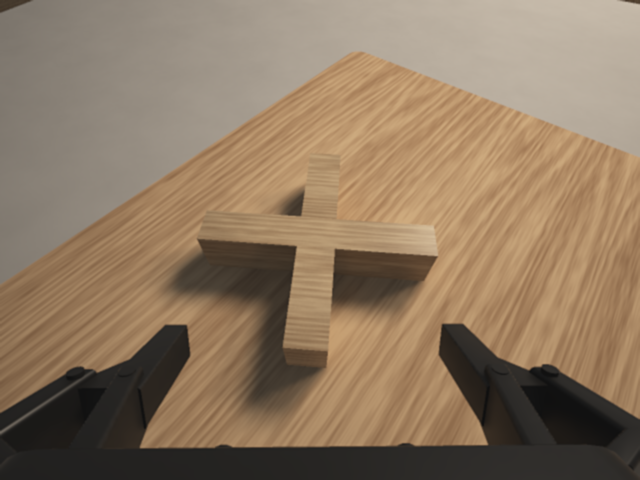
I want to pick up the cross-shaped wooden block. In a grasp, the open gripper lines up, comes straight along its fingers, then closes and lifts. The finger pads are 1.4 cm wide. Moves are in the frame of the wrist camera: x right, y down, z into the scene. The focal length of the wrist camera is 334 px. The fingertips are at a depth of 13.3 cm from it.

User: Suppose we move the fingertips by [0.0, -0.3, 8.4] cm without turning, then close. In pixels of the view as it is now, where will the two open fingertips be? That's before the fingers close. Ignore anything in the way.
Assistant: [238, 296] and [393, 296]

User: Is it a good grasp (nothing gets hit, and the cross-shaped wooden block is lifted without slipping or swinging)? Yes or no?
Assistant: Yes
